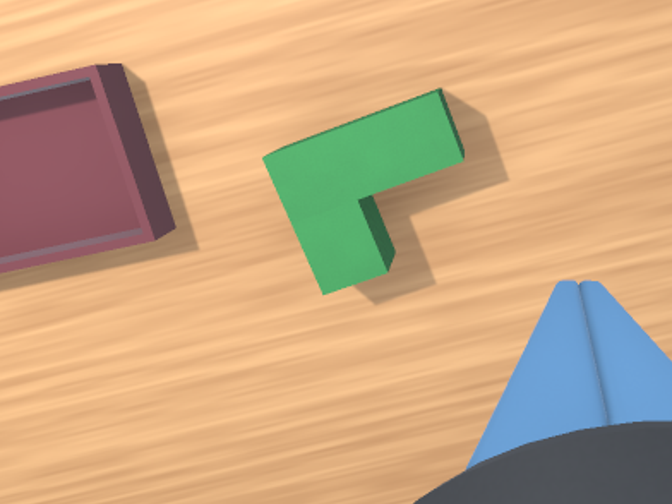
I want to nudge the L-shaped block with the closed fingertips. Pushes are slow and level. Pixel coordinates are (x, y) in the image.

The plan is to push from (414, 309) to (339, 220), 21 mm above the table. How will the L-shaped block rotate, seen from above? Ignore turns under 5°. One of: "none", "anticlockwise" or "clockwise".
clockwise
